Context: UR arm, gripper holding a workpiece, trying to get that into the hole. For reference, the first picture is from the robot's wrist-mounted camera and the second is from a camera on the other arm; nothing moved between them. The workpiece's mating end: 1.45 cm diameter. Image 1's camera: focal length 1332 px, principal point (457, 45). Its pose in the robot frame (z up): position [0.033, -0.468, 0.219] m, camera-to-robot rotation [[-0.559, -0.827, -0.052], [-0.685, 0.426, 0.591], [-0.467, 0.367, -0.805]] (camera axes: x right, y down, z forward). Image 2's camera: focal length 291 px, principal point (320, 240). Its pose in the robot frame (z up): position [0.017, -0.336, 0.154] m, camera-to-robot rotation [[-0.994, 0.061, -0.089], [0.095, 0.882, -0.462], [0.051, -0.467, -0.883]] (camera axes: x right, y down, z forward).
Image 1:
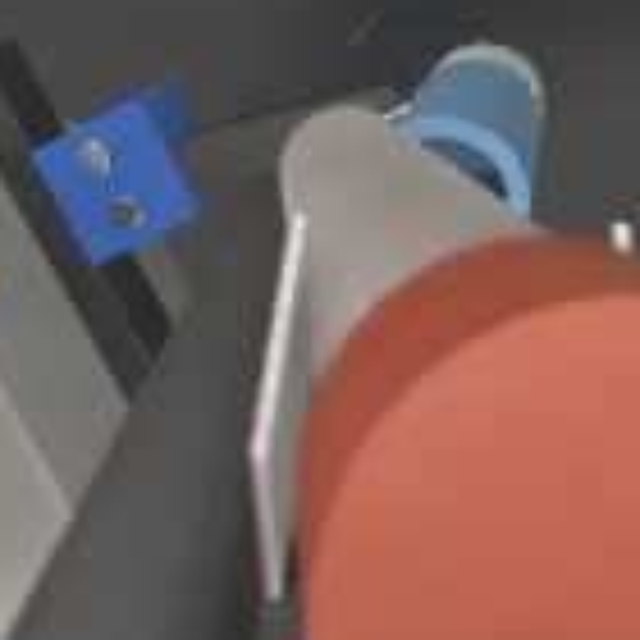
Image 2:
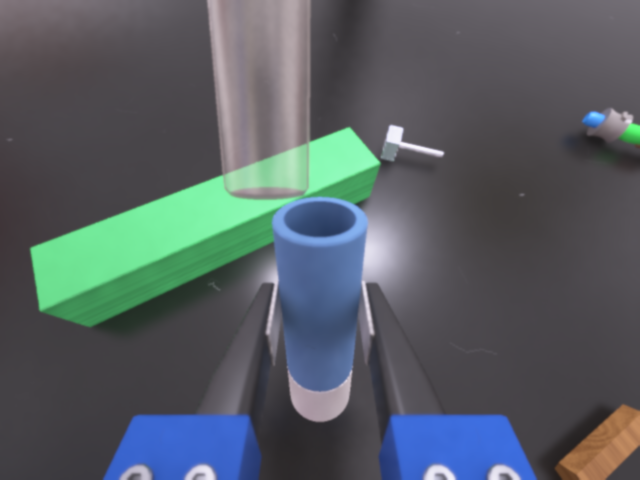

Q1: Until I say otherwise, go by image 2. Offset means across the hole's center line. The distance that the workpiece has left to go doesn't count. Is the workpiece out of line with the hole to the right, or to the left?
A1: left
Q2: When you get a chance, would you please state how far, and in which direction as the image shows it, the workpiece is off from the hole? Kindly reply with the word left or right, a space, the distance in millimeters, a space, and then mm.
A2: left 10 mm
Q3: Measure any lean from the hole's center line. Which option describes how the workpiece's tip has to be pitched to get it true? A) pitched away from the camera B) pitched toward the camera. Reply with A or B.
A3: A
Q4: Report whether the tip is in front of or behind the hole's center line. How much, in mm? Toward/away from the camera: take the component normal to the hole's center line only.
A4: 5 mm in front
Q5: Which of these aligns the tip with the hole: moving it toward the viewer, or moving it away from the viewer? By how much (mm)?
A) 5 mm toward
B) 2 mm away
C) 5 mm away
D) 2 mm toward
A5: C
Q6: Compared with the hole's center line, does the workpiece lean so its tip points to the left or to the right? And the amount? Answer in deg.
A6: 2° left
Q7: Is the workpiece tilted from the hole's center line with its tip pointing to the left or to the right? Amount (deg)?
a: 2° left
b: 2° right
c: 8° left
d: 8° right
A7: a
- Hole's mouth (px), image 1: (442, 202)
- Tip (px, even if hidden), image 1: (346, 171)
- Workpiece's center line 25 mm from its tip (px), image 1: (365, 202)
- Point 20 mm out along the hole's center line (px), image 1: (422, 249)
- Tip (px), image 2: (267, 192)
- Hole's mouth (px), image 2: (320, 217)
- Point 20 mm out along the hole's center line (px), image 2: (320, 115)
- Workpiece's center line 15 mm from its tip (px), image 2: (264, 98)
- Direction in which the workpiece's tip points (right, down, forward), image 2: [-0.02, 0.95, 0.33]
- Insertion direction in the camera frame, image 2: [0.00, 0.83, 0.56]
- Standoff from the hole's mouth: 8 mm
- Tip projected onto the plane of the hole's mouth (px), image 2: (272, 233)
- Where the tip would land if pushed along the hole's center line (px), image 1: (359, 155)
